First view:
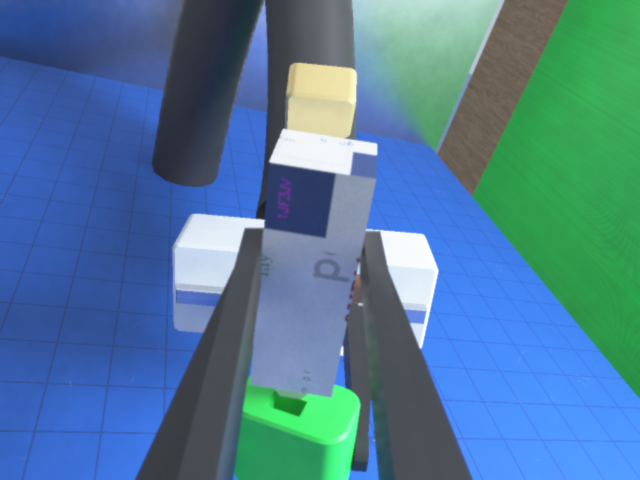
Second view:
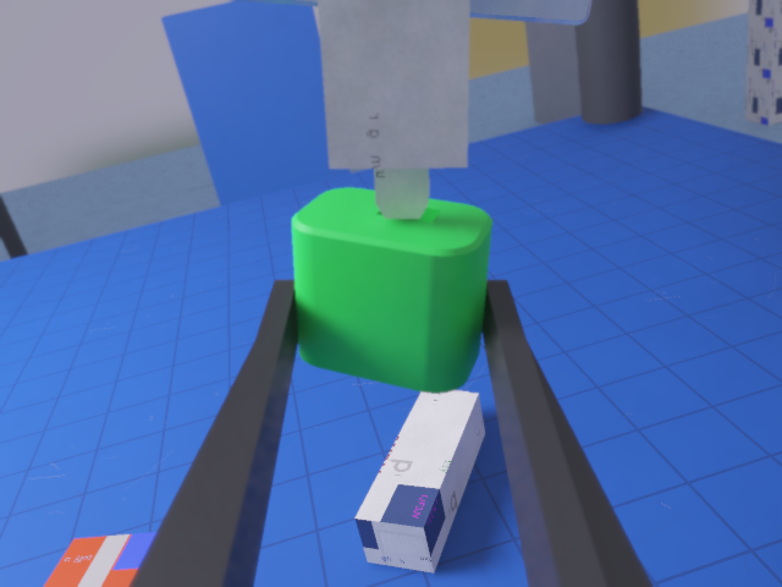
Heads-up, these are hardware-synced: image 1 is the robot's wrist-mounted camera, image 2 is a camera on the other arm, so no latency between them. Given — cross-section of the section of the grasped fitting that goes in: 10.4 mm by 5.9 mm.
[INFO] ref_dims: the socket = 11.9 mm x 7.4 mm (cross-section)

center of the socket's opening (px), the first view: [286, 403]
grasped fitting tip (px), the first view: [291, 392]
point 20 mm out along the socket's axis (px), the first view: [289, 355]
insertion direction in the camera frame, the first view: [-0.08, 0.88, 0.48]
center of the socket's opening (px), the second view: [409, 212]
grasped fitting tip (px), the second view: [403, 215]
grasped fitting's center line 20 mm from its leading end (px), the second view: [400, 114]
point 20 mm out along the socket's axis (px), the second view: [412, 115]
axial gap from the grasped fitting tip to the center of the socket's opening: 0.9 mm
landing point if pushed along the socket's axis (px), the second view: [403, 219]
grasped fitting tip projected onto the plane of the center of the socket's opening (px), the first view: [291, 394]
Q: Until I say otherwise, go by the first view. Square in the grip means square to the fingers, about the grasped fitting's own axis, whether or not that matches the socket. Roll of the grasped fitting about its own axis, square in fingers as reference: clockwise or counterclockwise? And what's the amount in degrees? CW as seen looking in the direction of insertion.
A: 5° clockwise
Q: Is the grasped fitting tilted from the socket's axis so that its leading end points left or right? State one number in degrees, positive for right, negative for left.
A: -3
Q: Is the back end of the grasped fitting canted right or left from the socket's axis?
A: right
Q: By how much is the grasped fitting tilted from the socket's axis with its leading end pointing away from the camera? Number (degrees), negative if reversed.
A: 4
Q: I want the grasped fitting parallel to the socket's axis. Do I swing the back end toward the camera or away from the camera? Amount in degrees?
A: 4° away
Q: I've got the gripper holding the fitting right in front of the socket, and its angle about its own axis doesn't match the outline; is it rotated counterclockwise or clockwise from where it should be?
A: It's rotated 15° counterclockwise from where it should be.
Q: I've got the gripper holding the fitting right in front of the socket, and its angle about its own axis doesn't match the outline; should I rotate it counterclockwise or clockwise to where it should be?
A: Rotate it 15° clockwise.
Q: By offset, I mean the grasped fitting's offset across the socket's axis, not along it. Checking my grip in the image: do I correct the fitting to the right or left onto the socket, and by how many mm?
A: Left, 1.3 mm
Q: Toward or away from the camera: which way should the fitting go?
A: Toward the camera
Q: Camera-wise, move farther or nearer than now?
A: Nearer
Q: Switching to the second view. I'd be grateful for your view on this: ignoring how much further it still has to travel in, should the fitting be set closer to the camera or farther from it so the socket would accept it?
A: farther
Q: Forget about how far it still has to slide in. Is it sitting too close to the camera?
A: Yes
